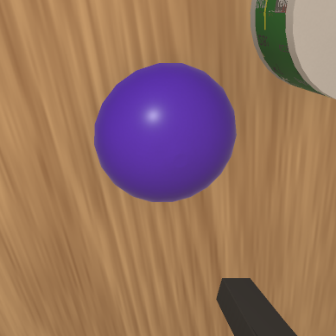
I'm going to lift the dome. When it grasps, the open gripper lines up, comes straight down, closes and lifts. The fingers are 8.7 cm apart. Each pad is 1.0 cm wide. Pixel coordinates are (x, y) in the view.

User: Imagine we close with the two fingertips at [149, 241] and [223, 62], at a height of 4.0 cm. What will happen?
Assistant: The fingers miss it, and close on air.
